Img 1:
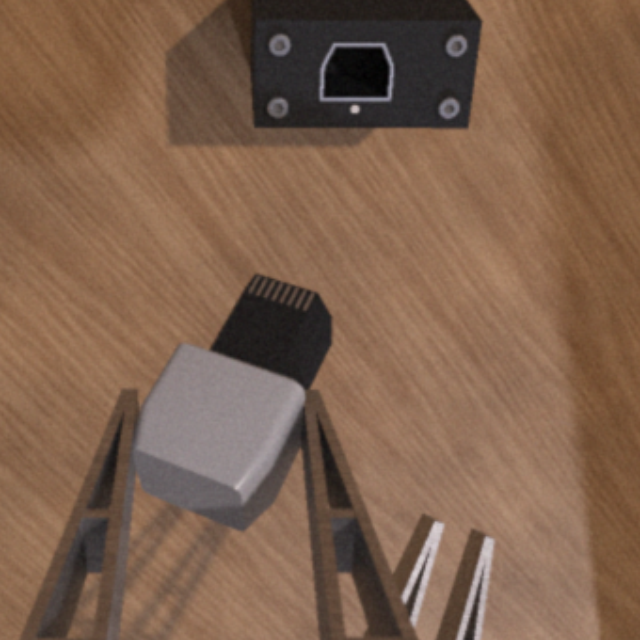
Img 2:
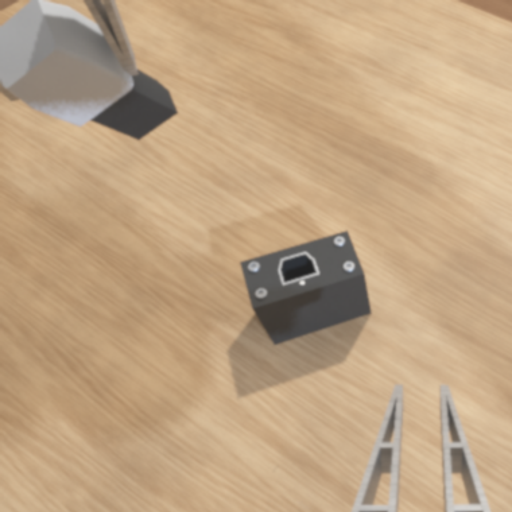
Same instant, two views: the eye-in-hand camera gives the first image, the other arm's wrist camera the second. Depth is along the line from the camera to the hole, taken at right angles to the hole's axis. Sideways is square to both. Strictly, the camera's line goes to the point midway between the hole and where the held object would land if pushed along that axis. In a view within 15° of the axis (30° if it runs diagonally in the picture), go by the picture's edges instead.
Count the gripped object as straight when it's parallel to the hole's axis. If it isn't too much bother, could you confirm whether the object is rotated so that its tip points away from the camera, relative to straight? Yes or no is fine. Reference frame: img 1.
No

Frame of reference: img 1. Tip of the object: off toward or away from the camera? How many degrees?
Toward, 14.5°

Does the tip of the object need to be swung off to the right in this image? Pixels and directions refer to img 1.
No.

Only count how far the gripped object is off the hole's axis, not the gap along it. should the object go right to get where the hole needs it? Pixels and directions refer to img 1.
yes
